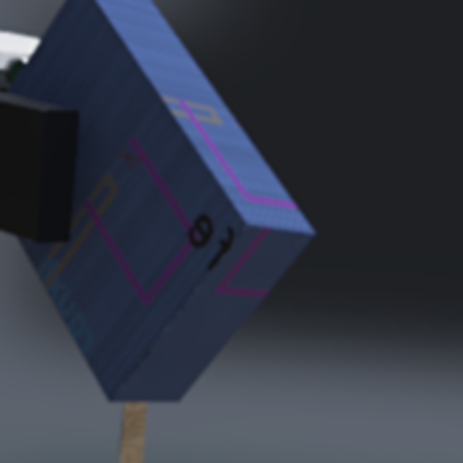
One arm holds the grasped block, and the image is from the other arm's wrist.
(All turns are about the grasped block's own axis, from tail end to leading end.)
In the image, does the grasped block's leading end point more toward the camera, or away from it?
Toward
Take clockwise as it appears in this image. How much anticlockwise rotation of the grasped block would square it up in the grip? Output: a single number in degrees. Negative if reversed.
9.5
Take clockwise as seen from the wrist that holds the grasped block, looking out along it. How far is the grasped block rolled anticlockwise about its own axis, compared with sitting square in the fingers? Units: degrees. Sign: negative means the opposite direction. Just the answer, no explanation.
9.5
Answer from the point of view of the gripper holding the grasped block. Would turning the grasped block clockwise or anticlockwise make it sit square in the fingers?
Clockwise
